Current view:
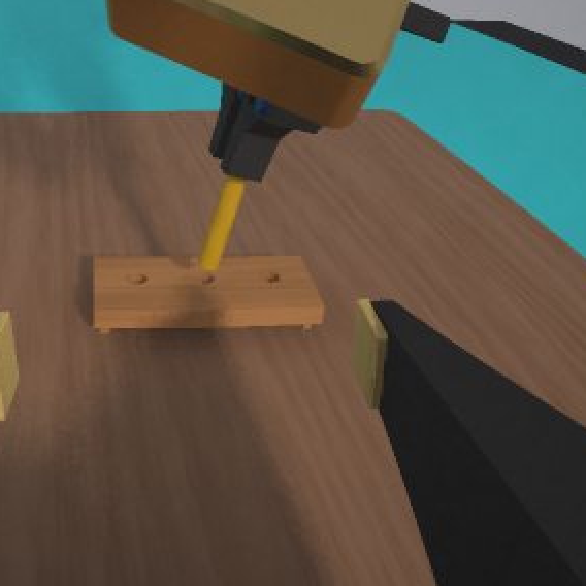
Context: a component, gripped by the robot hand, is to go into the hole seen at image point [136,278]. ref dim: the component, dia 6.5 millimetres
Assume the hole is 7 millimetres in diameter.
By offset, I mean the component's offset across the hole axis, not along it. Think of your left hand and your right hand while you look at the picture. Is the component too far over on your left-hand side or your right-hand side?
It's too far over on the right-hand side.
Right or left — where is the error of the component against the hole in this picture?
Right
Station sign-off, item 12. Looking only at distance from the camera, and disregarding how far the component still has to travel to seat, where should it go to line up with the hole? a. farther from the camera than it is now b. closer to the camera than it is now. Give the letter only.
a
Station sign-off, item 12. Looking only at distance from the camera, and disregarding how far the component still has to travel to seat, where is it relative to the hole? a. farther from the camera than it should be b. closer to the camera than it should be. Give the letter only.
b
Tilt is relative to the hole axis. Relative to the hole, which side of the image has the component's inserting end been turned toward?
Left
